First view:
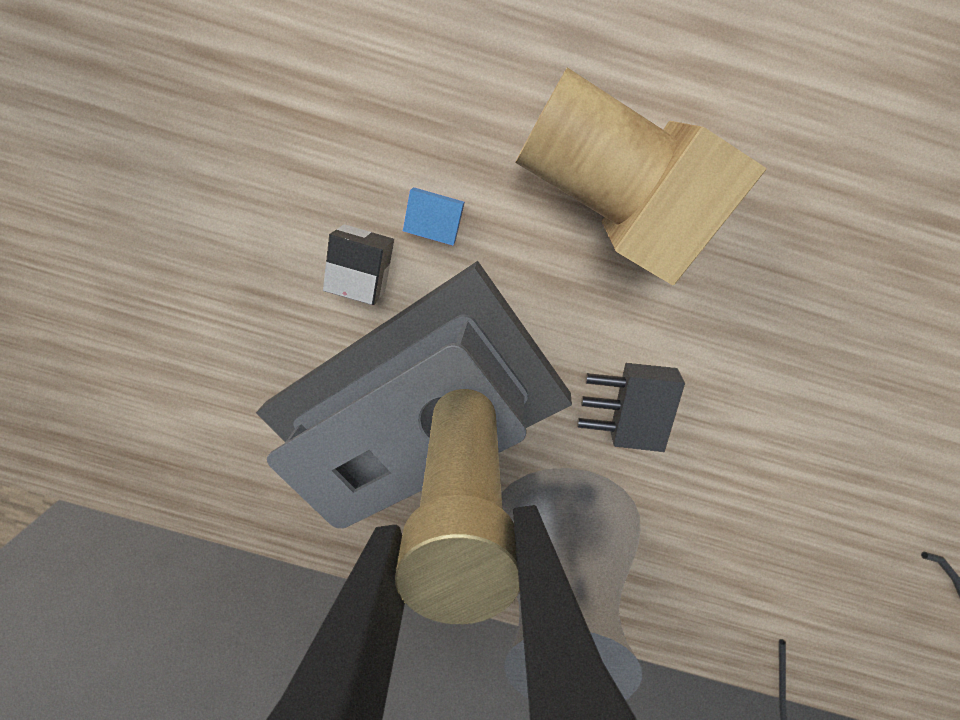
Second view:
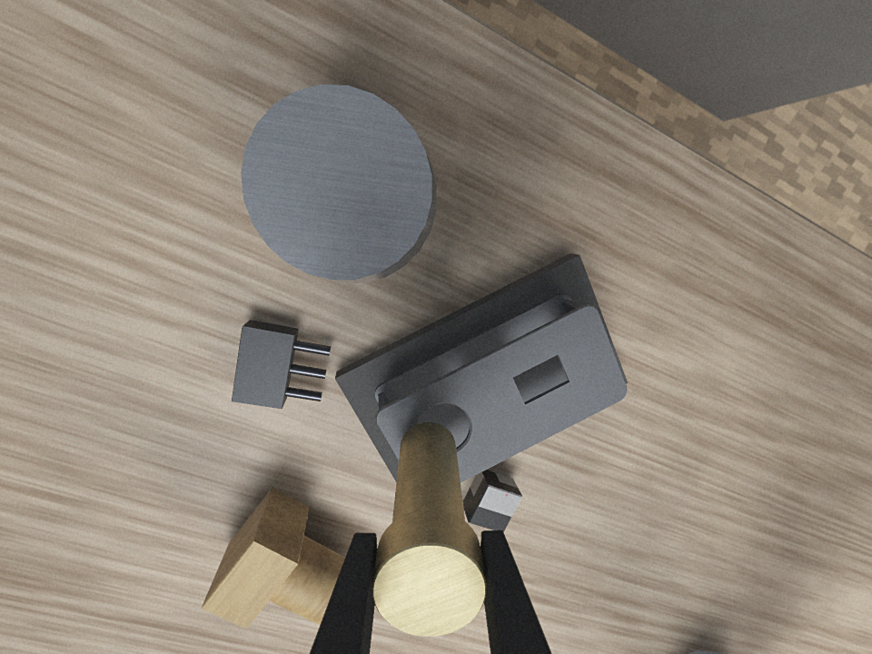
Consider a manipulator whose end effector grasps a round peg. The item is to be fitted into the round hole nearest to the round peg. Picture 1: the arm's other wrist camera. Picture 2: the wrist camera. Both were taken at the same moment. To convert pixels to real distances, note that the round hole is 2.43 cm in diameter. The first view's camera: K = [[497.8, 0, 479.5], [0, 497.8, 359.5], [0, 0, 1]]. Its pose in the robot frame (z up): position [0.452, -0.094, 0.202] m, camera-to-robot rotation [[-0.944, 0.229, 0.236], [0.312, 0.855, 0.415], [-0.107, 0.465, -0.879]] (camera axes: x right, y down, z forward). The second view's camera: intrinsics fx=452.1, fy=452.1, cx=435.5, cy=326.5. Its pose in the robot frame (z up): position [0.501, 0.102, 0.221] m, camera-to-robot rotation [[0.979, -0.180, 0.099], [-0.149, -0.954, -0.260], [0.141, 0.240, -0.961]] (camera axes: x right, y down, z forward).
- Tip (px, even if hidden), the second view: [428, 445]
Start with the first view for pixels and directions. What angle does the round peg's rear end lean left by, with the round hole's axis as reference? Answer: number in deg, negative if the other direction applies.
-6.0
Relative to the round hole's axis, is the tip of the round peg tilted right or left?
Left
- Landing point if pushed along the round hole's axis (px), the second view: [427, 442]
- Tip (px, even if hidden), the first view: [464, 414]
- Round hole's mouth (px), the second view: [443, 429]
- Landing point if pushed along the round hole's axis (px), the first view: [465, 410]
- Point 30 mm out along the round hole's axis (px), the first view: [436, 474]
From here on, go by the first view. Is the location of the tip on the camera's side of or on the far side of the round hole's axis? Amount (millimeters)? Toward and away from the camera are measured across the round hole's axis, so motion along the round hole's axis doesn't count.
8.1 mm to the camera's side
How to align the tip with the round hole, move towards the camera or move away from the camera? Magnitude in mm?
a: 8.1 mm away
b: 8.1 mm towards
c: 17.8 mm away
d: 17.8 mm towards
a
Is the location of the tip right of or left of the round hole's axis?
Right
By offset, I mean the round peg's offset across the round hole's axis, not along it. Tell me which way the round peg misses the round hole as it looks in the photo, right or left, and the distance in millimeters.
Right, 4.5 millimeters
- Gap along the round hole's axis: 2.4 mm
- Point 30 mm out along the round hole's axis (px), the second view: [456, 466]
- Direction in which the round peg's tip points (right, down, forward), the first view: [-0.01, -0.44, 0.90]
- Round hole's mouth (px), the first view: [450, 424]
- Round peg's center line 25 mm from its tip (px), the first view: [463, 453]
